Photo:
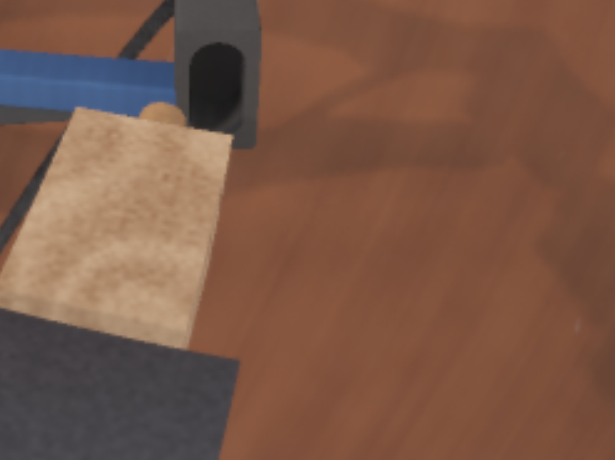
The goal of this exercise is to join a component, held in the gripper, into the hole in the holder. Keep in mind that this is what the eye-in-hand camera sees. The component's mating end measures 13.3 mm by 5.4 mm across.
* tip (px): (160, 144)
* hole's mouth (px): (217, 92)
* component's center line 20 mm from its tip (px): (119, 270)
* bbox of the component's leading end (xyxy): [136, 102, 185, 184]
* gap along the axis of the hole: 6.7 mm
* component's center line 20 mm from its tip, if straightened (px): (155, 272)
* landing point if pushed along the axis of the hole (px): (161, 109)

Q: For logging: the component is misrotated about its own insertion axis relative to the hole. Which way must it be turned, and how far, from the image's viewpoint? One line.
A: counterclockwise 5.6 degrees

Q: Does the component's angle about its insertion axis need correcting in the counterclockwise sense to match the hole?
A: Yes.

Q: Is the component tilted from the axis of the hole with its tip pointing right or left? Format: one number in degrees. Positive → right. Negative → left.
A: 10.4

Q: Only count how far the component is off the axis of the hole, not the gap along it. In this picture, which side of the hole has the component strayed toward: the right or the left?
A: It has strayed toward the left.

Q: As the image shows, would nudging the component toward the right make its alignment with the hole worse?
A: No

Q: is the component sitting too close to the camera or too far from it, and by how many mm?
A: too far from the camera, 2.2 mm

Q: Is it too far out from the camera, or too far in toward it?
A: Too far out from the camera, 2.2 mm.

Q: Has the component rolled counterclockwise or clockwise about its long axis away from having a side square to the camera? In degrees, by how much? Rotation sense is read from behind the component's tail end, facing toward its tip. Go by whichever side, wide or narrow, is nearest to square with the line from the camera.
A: 8.0° counterclockwise
